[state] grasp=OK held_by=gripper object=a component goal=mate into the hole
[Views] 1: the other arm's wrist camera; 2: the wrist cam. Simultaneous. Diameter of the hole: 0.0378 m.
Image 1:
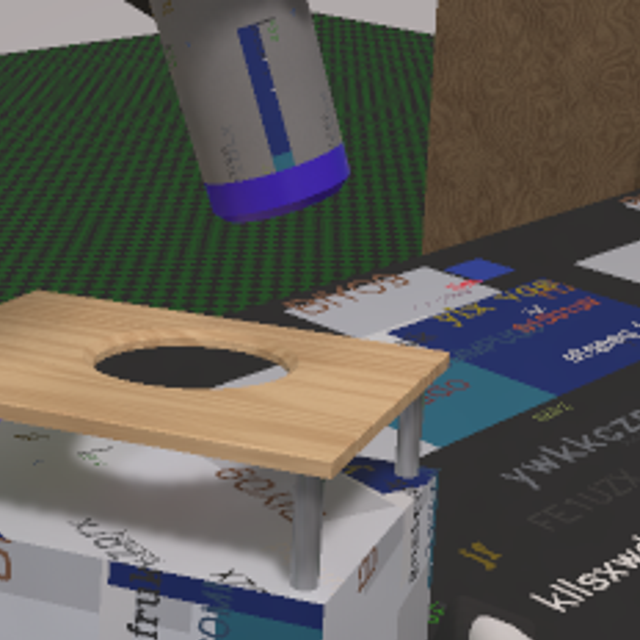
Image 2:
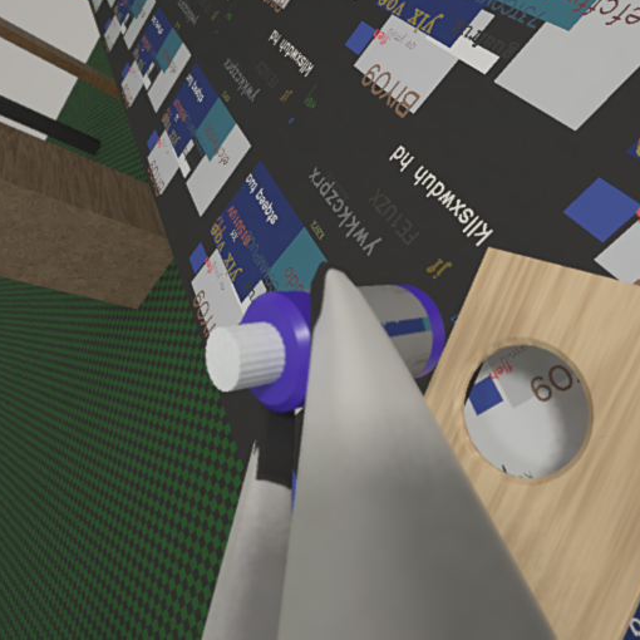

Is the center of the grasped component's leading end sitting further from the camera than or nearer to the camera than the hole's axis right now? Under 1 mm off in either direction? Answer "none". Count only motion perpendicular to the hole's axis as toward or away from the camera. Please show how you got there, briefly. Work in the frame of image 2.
Image 2: leading end at (407, 330), hole at (515, 407)
Image 1: leading end at (283, 201), hole at (191, 356)
Let g be the gap along the axis, d the offset away from image 2's camera, and s the offset downward in image 2
s ≈ -11.8 mm
In image 2 it looks 32.7 mm out along the axis: 0.47 g + 0.88 d + 0.07 s = 32.7
In image 1 it looks 30.5 mm out along the axis: 0.96 g + 0.26 d + 0.07 s = 30.5
Solving: g = 26.1 mm, d = 24.2 mm
So: further

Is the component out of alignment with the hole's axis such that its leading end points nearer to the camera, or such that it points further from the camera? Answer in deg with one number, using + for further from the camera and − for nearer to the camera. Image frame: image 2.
6

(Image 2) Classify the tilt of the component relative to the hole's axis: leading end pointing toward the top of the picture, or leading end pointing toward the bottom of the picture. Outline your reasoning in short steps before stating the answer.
Leading end at (407, 330)
50 mm back along its center line: (279, 350)
If it were straight, that would be at (279, 284)
The difference has a component of 62.4 px toward the bottom of the picture
At about 4.14 px/mm, that's 62.4 / 4.14 = 15.1 mm
Its tail end leans asin(15.1 / 50) = 18° that way, so its leading end points toward the top of the picture
So: up
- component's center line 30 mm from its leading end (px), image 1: (239, 40)
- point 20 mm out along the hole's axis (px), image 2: (477, 396)
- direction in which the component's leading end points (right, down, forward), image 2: [0.77, -0.01, 0.64]
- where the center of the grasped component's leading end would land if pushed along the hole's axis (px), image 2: (457, 348)
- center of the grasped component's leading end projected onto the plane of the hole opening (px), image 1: (278, 332)
